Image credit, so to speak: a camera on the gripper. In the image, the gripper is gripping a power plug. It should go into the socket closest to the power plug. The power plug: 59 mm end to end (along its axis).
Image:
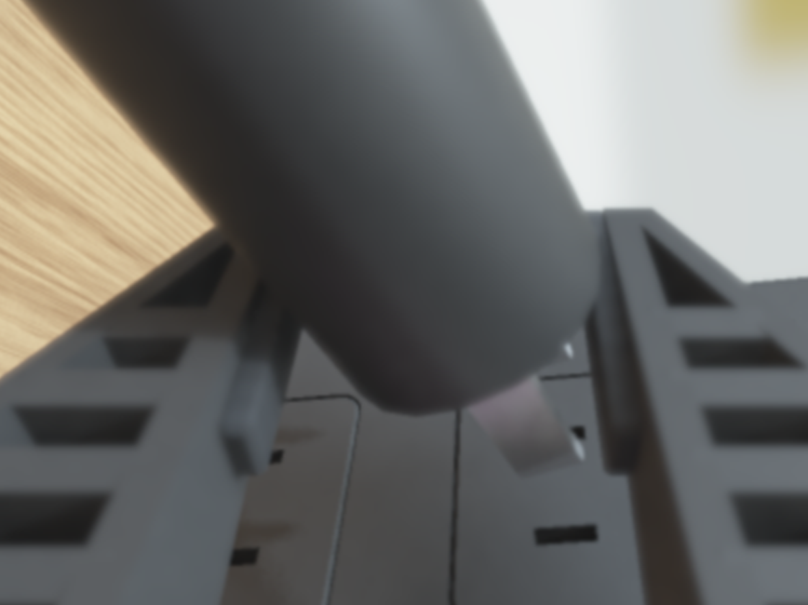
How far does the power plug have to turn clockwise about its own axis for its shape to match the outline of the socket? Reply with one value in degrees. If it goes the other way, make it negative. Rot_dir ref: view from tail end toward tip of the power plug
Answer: 0
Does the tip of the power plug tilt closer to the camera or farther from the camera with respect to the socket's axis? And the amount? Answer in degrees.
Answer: 1 degree closer
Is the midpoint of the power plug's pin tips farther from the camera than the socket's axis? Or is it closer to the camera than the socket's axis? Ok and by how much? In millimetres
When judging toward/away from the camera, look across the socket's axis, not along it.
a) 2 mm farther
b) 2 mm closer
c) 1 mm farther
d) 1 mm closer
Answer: d
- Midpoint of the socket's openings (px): (560, 481)
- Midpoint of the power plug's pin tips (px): (548, 411)
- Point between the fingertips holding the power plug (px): (447, 231)
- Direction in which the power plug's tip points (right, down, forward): [0.43, 0.73, 0.54]
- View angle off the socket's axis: 33 degrees
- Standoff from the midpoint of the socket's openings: 14 mm
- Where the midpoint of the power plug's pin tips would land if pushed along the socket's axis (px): (558, 489)
